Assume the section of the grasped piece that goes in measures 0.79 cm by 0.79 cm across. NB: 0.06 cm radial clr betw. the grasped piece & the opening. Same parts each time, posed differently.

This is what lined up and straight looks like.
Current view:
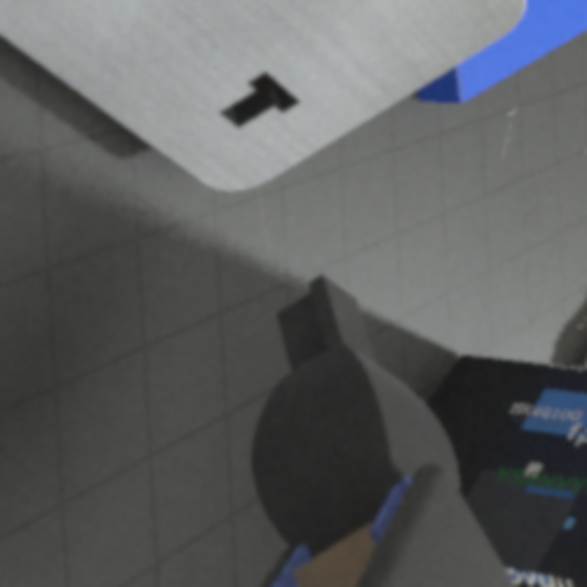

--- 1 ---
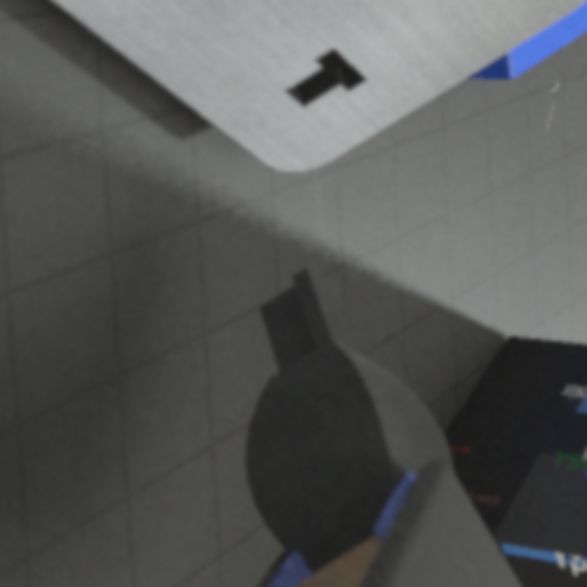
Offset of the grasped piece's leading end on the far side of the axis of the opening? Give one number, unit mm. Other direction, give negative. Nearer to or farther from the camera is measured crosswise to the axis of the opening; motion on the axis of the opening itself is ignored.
3.5
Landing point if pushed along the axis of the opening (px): (246, 124)
